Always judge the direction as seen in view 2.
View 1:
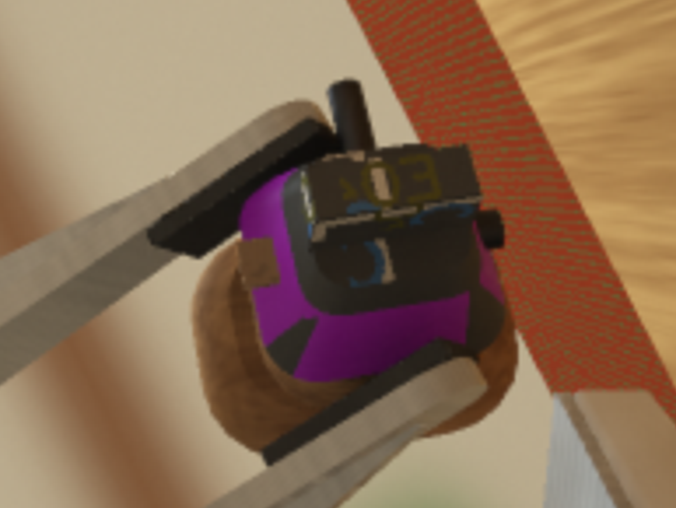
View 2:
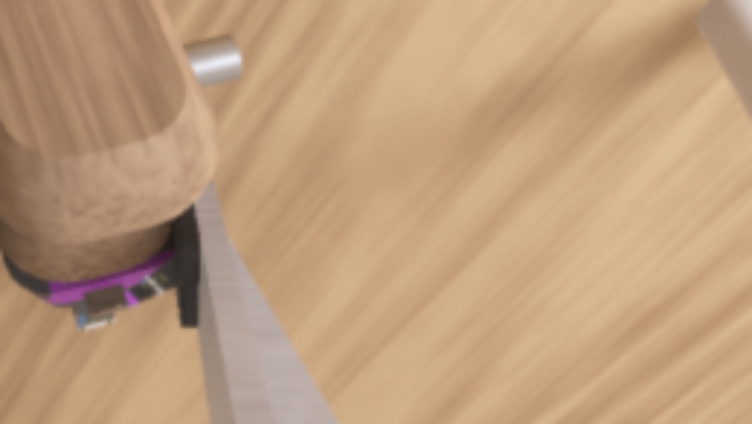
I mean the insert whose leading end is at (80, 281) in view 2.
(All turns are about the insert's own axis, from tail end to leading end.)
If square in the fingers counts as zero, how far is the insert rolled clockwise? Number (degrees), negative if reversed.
-17
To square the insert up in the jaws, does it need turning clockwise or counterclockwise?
clockwise
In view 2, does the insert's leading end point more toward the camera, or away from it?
away
